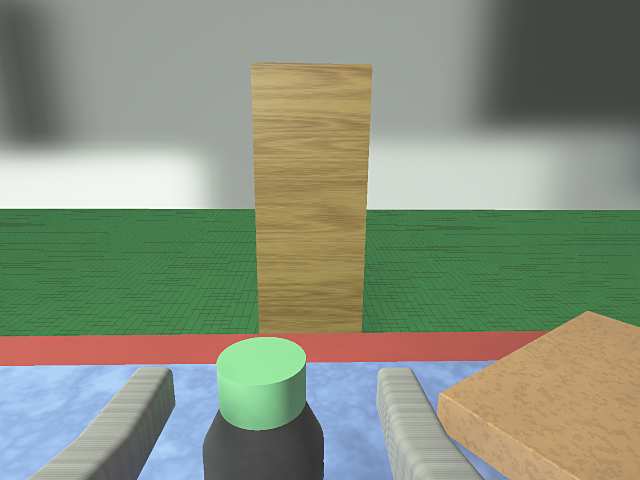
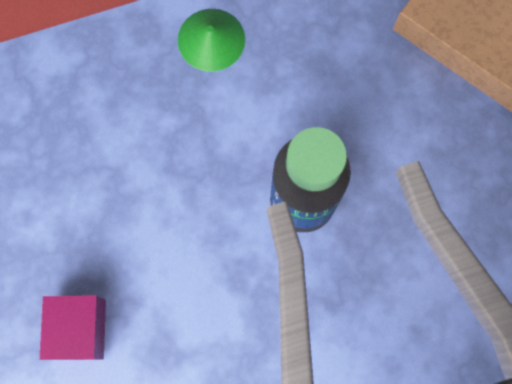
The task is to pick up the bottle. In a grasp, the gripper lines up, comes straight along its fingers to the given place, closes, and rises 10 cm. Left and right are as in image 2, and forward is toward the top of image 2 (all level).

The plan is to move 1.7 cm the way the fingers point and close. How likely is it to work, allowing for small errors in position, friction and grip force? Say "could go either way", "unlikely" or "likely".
likely
